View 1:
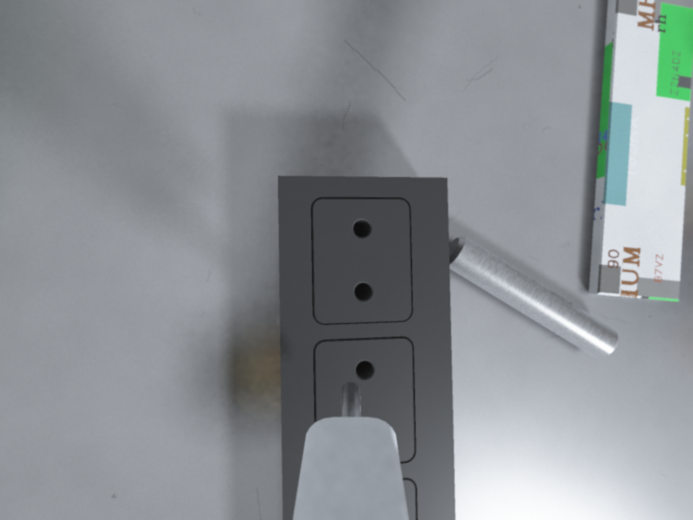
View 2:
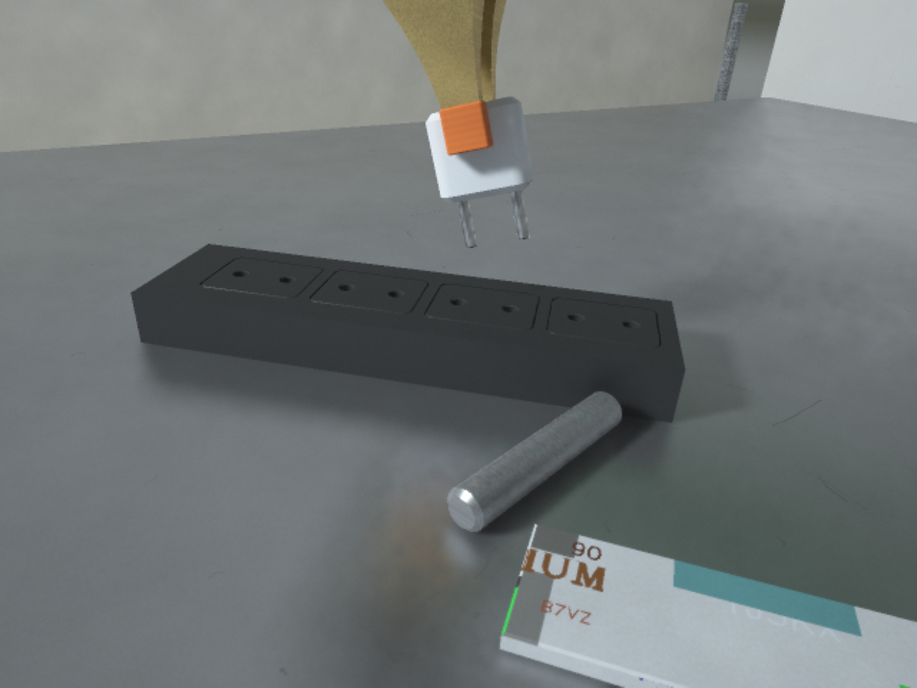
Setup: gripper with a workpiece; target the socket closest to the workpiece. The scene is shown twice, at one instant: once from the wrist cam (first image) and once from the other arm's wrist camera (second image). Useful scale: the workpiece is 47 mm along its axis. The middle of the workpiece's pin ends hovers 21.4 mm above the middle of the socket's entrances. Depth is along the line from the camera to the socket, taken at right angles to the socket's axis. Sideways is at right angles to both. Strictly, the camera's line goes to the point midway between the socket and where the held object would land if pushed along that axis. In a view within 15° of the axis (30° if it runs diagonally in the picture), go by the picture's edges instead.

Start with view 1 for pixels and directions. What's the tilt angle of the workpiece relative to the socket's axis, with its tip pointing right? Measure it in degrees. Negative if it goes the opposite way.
13

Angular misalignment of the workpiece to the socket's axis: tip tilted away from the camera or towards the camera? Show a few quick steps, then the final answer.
Tip at (350, 423)
20 mm back along its center line: (350, 488)
If it were straight, that would be at (364, 461)
The difference has a component of 20.8 px away from the camera
At about 5.02 px/mm, that's 20.8 / 5.02 = 4.1 mm
Its back end leans asin(4.1 / 20) = 12° that way, so its tip points towards the camera
Answer: towards

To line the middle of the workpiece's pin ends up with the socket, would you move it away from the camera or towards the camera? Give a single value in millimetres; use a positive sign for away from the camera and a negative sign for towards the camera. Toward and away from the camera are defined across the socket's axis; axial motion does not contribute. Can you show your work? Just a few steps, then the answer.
View 1: tip at (350, 423), socket at (365, 401)
View 2: tip at (497, 242), socket at (484, 305)
Let g be the gap along the axis, d the offset away from view 1's camera, and s the offset to the right in view 1
s ≈ -5.8 mm
In view 1 it looks 2.6 mm out along the axis: 0.35 g + 0.94 d + 0.06 s = 2.6
In view 2 it looks 22.3 mm out along the axis: 0.9 g - 0.11 d - 0.41 s = 22.3
Solving: g = 21.5 mm, d = -4.9 mm
Answer: 4.9

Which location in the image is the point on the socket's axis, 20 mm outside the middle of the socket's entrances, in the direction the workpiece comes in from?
(378, 427)

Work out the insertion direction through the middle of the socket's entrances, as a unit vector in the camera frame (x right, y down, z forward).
[-0.13, 0.03, 0.99]

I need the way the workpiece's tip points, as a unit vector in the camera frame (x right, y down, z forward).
[0.00, -0.25, 0.97]

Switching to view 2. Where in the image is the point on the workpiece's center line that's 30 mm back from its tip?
(481, 156)

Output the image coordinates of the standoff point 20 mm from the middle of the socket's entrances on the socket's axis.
(488, 252)

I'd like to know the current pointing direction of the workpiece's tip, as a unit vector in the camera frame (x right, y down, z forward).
[0.20, 0.93, 0.30]

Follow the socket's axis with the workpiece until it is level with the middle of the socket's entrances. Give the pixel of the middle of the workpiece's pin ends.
(493, 298)

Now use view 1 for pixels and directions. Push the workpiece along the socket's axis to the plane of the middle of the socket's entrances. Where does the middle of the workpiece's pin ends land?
(341, 396)
